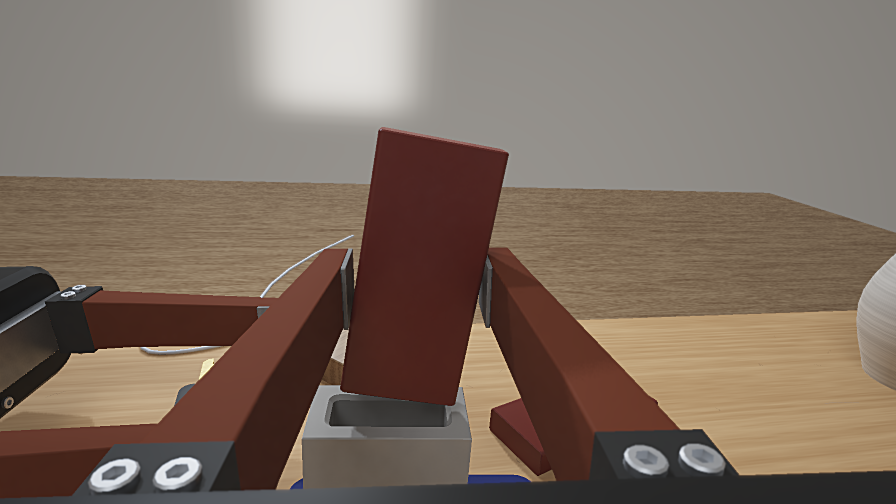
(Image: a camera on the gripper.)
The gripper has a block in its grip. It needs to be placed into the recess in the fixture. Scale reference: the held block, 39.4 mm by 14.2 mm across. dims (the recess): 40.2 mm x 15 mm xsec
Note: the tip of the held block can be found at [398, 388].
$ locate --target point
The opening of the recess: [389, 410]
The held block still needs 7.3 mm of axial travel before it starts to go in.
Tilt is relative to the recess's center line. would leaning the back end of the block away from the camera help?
no
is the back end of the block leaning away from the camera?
yes
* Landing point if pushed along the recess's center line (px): [397, 406]
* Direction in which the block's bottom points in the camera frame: [-0.18, 0.95, 0.26]
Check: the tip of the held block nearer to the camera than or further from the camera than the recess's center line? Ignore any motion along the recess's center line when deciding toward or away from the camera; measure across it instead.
Further
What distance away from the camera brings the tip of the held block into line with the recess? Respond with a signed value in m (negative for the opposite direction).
-0.0019
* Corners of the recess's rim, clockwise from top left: [333, 396], [445, 397], [448, 424], [327, 423]
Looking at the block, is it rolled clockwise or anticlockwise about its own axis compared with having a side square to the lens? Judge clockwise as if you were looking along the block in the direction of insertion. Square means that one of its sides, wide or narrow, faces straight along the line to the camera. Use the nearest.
Anticlockwise
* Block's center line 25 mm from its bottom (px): [410, 323]
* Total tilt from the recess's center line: 8 degrees
